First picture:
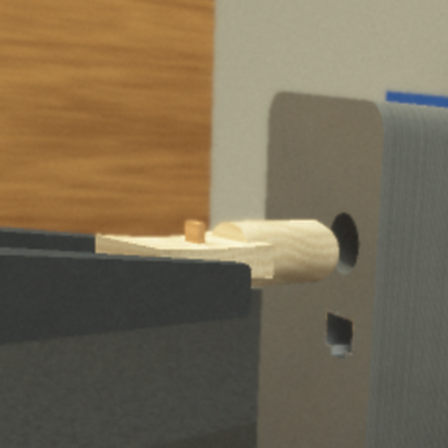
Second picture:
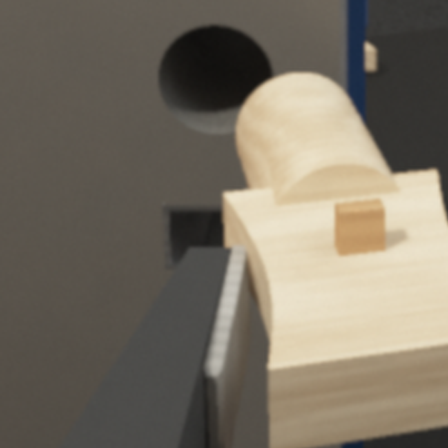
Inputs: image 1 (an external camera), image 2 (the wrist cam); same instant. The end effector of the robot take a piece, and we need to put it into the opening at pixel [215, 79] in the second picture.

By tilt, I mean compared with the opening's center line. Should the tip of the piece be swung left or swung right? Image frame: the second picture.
It should be swung right.

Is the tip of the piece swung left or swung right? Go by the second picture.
It's swung left.
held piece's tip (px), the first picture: x=322, y=250
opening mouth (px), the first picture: x=343, y=243
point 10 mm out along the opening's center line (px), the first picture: x=303, y=242
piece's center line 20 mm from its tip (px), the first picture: x=247, y=254
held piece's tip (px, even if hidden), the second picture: x=292, y=120
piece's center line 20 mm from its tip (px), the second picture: x=328, y=206
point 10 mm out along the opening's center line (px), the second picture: x=203, y=113
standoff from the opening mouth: 11 mm
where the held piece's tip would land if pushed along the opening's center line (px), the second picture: x=298, y=84
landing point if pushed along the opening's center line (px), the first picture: x=365, y=251

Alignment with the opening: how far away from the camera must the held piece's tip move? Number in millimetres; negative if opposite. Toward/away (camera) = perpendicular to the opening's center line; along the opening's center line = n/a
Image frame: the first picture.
10
